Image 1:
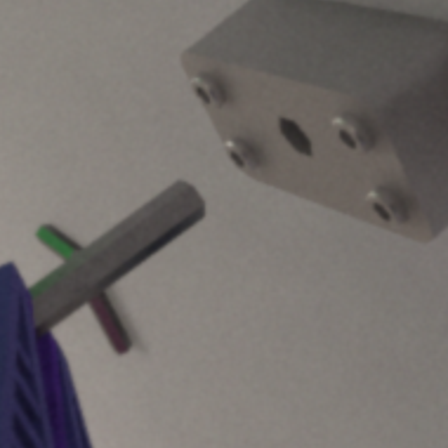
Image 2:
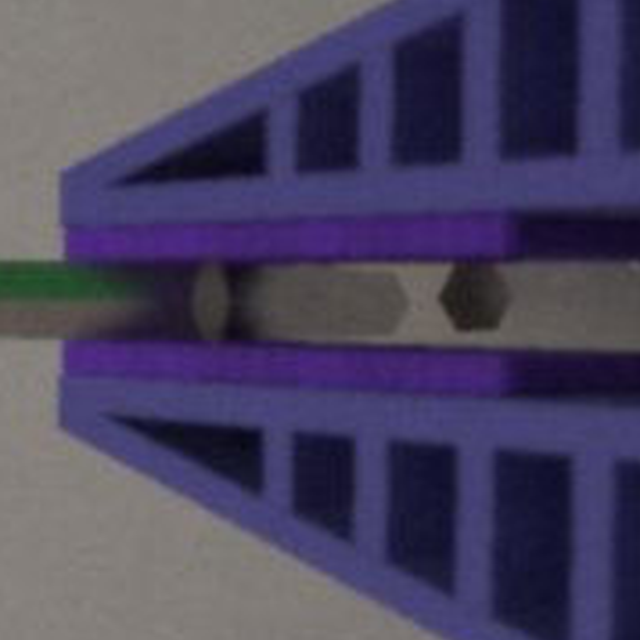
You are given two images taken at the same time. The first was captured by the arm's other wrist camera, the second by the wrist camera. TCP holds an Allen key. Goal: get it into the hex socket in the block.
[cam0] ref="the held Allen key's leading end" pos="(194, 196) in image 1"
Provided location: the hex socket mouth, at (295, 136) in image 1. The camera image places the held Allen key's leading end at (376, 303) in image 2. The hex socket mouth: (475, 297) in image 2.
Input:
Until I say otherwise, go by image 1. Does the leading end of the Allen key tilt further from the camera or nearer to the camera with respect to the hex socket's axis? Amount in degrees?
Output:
2° further

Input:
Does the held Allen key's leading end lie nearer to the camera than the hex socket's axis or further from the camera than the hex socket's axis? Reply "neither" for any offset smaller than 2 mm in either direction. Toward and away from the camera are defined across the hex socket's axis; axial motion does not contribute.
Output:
further

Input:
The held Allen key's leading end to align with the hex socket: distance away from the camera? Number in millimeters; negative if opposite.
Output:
-2.9
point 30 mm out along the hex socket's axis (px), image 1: (109, 289)
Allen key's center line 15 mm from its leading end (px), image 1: (98, 266)
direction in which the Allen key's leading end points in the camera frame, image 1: [0.80, -0.58, 0.17]
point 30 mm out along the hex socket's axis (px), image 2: (348, 321)
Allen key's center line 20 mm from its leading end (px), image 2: (278, 302)
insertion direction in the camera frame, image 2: [0.45, -0.08, 0.89]
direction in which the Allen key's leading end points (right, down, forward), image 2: [0.46, -0.01, 0.89]
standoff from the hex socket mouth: 13.8 mm
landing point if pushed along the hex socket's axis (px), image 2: (432, 293)
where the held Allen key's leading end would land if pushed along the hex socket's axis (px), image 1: (277, 128)

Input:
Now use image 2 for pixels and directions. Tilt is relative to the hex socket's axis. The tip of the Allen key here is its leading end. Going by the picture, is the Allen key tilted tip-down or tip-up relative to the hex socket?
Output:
tip-down
